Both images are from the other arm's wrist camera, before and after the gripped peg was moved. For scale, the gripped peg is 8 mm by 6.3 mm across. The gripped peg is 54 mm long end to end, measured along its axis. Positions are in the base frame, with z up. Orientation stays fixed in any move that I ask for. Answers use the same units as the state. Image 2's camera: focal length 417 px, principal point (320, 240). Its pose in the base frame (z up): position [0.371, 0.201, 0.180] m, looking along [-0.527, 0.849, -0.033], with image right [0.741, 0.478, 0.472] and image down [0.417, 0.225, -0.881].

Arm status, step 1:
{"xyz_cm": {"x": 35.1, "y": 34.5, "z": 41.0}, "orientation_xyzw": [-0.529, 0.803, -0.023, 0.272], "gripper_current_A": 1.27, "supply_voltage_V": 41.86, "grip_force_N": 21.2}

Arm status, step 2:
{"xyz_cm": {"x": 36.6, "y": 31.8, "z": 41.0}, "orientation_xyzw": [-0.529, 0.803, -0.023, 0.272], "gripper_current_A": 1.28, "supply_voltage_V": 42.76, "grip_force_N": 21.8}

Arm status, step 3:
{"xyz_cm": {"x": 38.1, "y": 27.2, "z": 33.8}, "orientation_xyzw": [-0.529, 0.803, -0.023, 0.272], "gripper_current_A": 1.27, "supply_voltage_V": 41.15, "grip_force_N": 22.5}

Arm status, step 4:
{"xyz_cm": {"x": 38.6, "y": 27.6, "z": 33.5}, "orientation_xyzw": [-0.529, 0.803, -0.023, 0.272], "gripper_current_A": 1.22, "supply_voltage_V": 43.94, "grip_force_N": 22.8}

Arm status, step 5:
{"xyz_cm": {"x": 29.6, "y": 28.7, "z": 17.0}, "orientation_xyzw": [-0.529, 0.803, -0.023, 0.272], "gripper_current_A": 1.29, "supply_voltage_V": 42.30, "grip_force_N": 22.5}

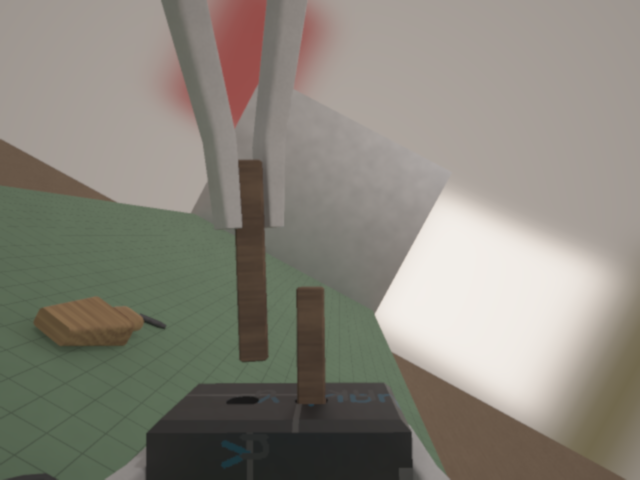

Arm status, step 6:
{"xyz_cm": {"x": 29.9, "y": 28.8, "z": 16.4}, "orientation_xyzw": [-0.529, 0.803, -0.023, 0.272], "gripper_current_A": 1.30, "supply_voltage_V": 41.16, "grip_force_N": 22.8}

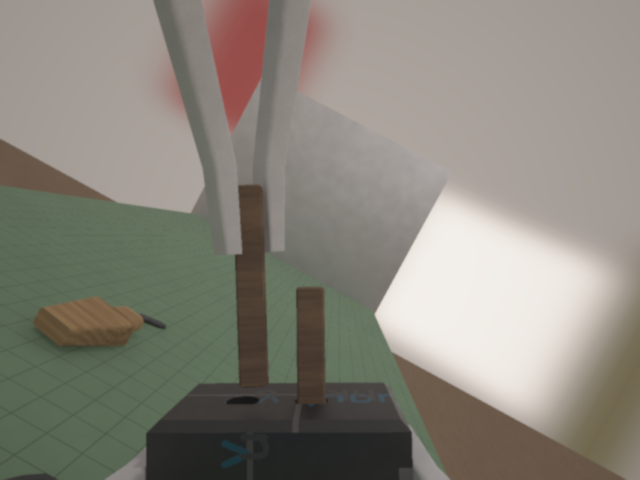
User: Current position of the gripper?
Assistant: {"x": 29.9, "y": 28.8, "z": 16.4}

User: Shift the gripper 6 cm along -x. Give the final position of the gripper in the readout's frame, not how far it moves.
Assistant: {"x": 23.9, "y": 28.8, "z": 16.4}
